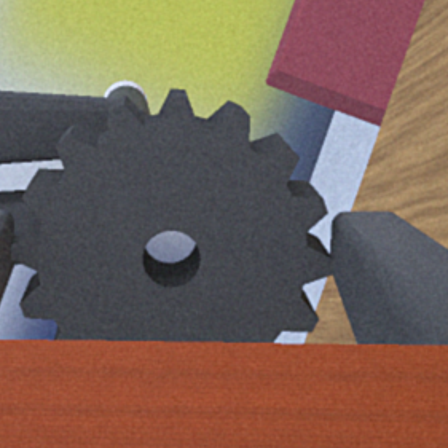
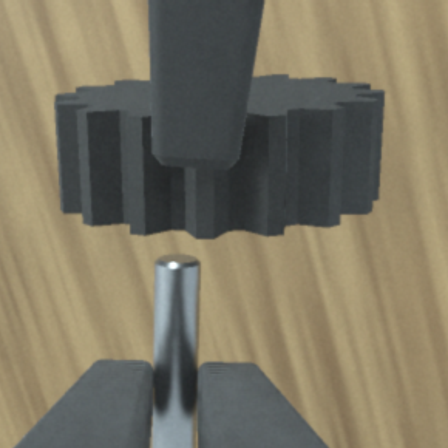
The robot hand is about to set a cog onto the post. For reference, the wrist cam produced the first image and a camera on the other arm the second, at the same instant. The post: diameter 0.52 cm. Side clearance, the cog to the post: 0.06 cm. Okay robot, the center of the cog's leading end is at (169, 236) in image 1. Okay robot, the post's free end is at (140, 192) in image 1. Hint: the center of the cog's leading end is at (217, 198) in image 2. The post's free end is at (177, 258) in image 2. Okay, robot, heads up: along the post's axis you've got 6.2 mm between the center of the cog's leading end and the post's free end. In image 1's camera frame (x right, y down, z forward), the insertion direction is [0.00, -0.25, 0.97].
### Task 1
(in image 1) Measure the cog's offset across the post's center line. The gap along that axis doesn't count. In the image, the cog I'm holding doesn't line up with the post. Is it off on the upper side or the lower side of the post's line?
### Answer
lower

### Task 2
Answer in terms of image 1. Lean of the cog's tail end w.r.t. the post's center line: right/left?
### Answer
Left

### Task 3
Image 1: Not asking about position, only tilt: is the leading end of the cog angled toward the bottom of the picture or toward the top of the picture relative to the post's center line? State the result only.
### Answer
Down

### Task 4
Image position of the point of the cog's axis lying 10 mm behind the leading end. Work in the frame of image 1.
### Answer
(171, 256)

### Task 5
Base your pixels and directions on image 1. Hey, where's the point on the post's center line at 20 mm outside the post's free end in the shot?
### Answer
(147, 231)

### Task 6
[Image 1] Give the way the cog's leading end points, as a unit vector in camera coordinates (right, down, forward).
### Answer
[0.04, -0.22, 0.97]

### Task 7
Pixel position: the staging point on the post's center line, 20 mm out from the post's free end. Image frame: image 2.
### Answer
(181, 70)

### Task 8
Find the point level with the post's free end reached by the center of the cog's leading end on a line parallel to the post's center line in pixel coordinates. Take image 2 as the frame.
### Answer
(215, 252)

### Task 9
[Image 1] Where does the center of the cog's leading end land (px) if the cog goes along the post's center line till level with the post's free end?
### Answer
(166, 224)

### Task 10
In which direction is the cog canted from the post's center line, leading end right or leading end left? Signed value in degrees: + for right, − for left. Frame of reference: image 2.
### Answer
2.0

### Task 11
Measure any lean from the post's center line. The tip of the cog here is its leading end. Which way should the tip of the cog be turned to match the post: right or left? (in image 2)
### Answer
Left
